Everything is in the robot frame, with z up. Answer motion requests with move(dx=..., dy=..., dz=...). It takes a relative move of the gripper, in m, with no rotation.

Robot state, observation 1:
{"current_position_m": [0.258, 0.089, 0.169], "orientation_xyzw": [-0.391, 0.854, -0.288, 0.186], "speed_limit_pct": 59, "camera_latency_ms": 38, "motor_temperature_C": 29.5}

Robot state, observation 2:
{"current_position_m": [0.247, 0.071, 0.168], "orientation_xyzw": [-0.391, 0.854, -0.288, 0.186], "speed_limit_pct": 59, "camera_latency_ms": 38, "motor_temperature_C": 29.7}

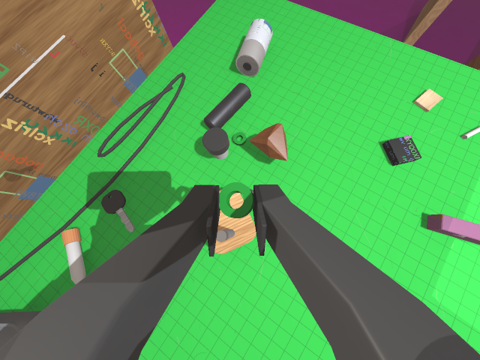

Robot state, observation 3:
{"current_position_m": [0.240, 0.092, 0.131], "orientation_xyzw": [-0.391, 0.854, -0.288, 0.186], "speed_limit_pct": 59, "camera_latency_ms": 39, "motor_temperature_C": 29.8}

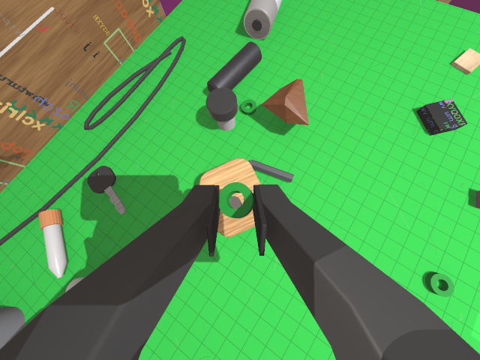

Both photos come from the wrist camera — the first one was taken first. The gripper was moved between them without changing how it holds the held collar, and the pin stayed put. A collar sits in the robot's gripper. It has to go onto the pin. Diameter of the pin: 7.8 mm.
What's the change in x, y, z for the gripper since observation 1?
[-0.018, 0.003, -0.038]
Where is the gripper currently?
[0.240, 0.092, 0.131]
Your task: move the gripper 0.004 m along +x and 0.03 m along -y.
move(dx=0.004, dy=-0.030, dz=0.000)
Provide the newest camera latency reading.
39 ms
